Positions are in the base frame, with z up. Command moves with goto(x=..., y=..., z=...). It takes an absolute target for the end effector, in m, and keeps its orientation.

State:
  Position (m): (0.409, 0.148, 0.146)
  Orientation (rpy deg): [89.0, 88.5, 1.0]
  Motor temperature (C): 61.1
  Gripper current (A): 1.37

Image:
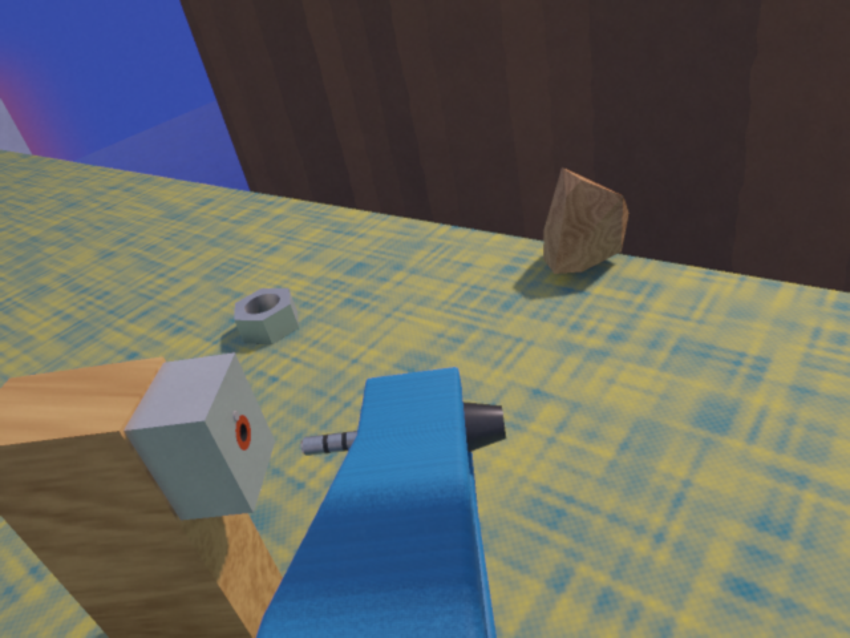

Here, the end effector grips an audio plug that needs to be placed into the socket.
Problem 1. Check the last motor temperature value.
61.1 C
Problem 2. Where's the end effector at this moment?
(0.409, 0.148, 0.146)
